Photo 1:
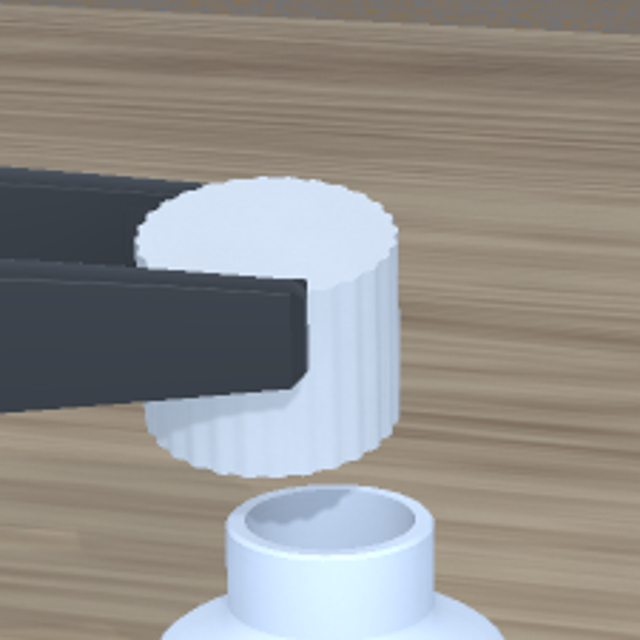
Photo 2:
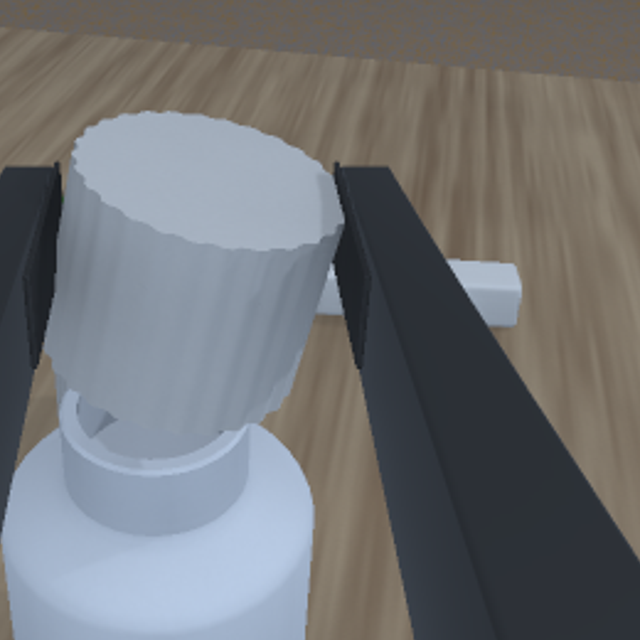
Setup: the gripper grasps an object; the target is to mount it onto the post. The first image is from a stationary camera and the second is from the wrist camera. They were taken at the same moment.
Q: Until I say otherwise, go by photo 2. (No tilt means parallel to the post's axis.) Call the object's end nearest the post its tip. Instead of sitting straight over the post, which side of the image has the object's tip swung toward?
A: Left
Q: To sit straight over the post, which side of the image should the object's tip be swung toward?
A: Right
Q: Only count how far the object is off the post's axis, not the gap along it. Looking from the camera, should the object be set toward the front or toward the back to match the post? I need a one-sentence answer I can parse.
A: It should be set toward the back.
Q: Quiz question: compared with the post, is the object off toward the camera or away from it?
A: Toward it
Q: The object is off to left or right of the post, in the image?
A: Right
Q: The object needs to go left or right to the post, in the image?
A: Left
